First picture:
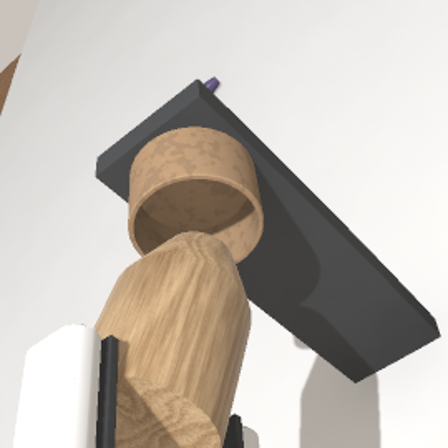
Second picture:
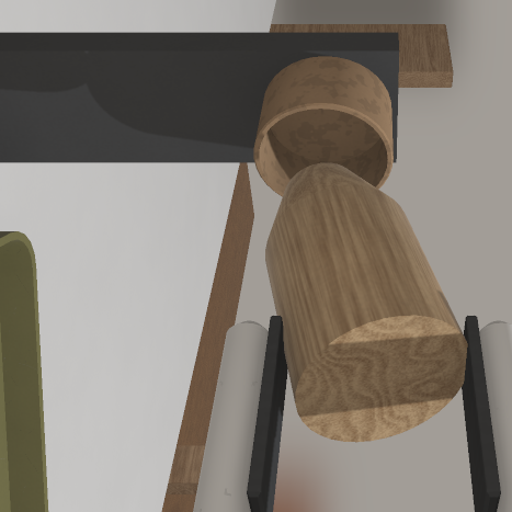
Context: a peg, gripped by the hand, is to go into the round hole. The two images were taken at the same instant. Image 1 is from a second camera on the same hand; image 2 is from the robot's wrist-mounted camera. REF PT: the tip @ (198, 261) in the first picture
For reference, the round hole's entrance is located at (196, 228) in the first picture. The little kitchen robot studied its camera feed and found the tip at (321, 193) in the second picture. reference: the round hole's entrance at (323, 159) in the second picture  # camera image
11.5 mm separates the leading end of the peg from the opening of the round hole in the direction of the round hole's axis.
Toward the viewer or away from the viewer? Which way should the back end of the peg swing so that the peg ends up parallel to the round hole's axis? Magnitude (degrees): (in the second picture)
away, 8°
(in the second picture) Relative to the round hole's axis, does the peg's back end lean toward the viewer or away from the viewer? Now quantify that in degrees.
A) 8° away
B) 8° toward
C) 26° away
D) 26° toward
B
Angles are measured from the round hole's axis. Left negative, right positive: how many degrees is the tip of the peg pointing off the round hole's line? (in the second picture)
-14°
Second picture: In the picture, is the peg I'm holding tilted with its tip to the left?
Yes
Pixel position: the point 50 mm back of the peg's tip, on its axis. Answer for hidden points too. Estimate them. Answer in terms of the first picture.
(141, 423)
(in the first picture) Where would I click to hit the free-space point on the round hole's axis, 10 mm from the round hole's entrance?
(198, 257)
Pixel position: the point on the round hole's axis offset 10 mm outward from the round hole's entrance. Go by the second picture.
(321, 188)
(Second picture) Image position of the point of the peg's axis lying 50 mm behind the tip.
(380, 369)
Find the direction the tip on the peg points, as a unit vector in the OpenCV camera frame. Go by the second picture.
[-0.26, -0.51, 0.82]
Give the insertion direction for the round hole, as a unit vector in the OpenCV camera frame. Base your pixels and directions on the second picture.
[0.00, -0.62, 0.79]
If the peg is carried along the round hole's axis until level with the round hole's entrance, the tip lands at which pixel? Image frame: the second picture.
(323, 159)
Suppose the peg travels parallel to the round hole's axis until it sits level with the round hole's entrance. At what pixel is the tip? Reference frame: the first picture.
(196, 228)
